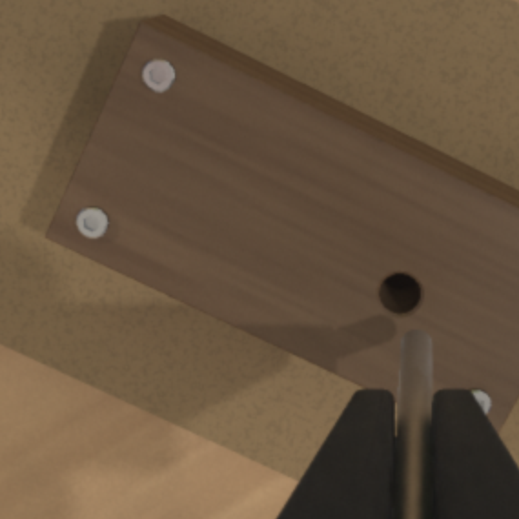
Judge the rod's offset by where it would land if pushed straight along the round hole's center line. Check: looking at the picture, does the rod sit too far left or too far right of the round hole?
Too far right
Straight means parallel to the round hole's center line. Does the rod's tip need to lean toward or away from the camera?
It needs to lean away from the camera.
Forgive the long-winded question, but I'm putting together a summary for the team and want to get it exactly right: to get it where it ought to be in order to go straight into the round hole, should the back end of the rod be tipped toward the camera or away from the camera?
Toward
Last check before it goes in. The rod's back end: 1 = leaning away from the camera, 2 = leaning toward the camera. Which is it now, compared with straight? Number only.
1
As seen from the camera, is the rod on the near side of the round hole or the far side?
far
